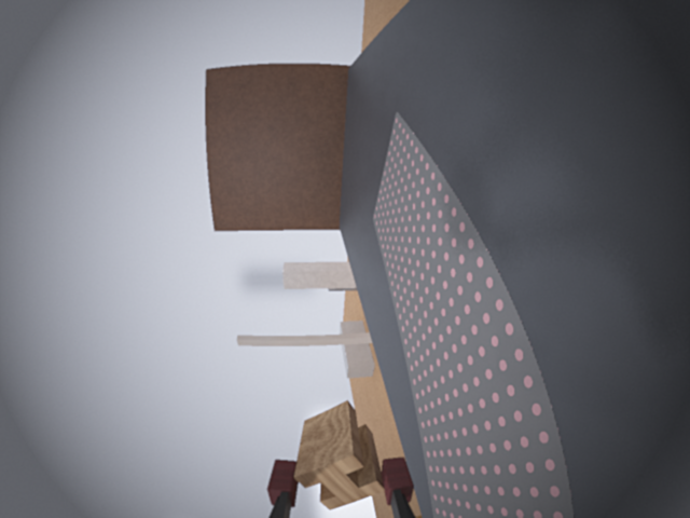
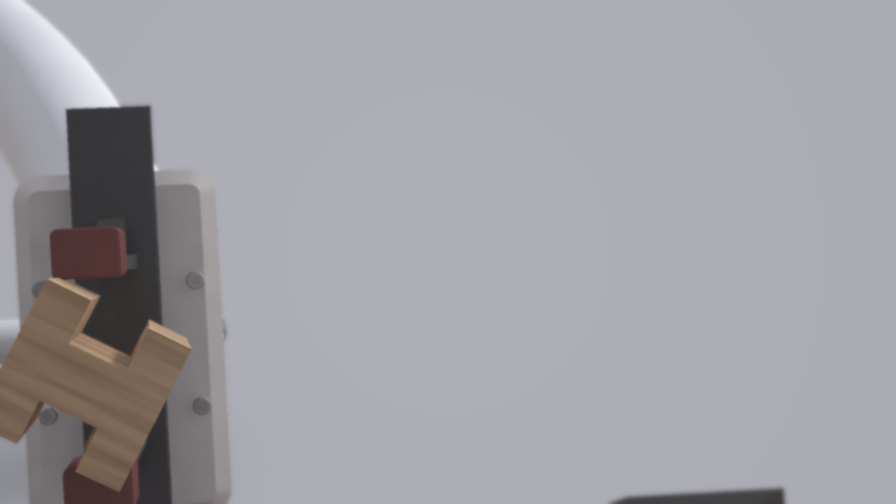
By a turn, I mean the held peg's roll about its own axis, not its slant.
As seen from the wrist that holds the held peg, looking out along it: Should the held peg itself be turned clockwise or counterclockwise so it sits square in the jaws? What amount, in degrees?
Clockwise, 29.8°

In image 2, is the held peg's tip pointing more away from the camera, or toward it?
Toward
